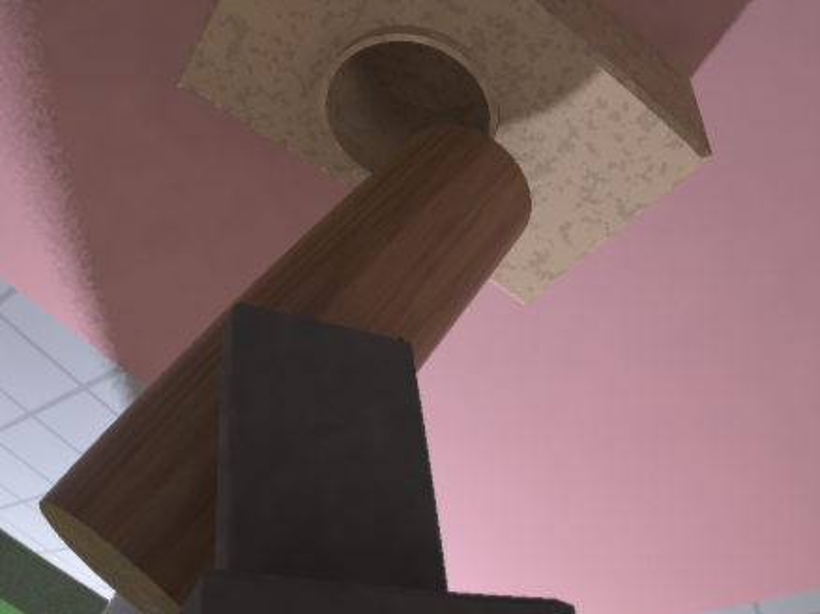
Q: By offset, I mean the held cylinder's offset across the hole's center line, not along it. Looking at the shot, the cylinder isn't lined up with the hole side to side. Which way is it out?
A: Right

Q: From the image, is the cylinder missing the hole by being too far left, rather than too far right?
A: No

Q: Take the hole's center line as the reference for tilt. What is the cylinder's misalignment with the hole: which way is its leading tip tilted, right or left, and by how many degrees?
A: Right, 18 degrees

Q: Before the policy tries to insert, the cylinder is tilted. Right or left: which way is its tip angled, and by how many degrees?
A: Right, 18 degrees

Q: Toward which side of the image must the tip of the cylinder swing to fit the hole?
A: Left

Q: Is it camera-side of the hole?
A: No.

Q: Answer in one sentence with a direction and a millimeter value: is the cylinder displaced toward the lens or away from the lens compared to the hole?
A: It is displaced 6.1 mm away from the lens.

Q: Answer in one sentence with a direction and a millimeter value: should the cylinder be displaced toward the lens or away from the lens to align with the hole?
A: It should be displaced 6.1 mm toward the lens.

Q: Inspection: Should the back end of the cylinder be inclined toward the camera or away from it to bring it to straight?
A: The back end should be inclined 4° toward the camera.

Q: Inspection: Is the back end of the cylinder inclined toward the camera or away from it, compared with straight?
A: The back end is inclined 4° away from the camera.
